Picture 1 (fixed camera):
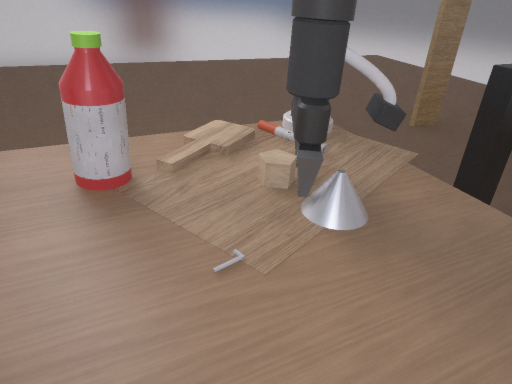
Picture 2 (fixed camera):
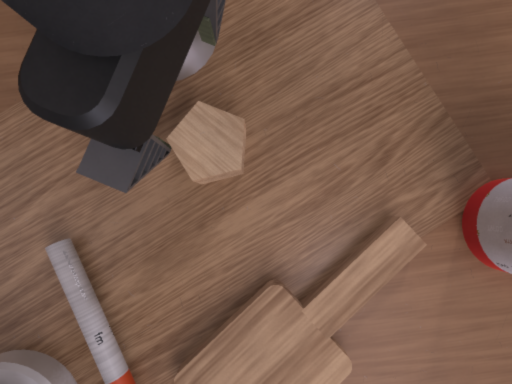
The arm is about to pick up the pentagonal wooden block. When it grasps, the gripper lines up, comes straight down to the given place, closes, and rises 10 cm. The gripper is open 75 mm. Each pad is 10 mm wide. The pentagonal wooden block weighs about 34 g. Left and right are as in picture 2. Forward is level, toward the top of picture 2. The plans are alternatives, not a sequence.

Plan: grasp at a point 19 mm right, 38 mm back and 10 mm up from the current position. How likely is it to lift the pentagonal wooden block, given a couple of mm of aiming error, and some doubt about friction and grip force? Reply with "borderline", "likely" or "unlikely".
likely

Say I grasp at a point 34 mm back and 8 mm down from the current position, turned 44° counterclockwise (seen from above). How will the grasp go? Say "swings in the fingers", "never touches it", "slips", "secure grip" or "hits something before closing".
secure grip

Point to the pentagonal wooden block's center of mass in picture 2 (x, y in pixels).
(212, 146)

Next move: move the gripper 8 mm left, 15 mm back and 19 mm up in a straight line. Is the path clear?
Yes.

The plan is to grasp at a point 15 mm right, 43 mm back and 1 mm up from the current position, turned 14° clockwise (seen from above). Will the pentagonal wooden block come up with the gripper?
Yes.

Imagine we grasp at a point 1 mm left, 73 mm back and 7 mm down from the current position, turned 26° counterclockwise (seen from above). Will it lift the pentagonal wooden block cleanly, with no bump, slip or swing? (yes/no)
no
